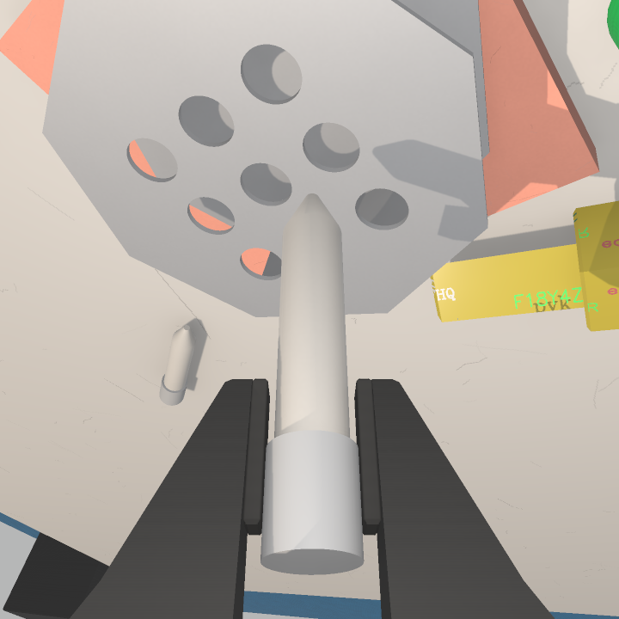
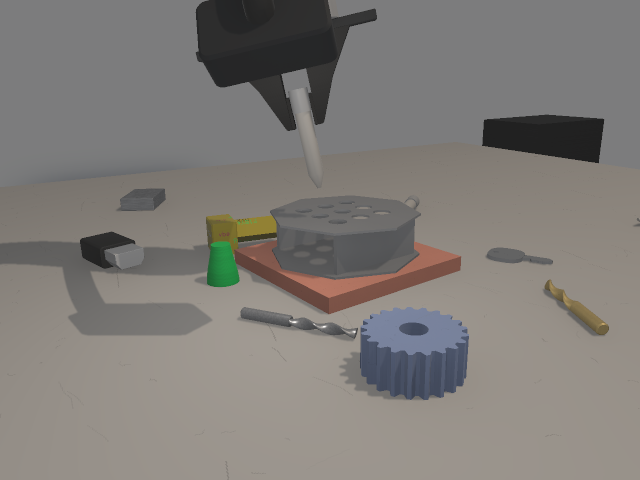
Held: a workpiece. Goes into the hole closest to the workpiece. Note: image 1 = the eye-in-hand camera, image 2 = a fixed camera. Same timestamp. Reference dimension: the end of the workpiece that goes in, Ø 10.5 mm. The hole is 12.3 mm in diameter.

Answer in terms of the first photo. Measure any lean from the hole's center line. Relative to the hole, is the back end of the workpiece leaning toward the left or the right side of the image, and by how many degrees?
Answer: Toward the right side, 12 degrees
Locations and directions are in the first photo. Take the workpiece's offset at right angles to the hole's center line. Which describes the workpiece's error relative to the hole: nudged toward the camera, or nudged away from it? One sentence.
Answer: It's nudged toward the camera.
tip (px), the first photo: (312, 198)
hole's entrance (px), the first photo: (331, 148)
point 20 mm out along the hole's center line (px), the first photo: (312, 210)
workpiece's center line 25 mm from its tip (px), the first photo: (312, 304)
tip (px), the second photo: (319, 187)
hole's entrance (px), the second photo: (320, 215)
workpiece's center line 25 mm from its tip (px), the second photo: (311, 150)
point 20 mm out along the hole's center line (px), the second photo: (319, 187)
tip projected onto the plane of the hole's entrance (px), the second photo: (320, 217)
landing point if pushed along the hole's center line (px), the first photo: (331, 136)
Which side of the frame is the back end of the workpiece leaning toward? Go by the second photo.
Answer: Left
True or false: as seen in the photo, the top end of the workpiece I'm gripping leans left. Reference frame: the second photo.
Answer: True
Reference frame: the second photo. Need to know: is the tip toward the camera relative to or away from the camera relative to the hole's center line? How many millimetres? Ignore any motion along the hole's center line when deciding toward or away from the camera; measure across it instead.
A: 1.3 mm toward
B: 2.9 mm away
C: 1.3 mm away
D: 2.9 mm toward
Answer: D
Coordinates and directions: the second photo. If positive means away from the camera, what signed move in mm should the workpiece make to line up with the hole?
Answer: +2.9 mm
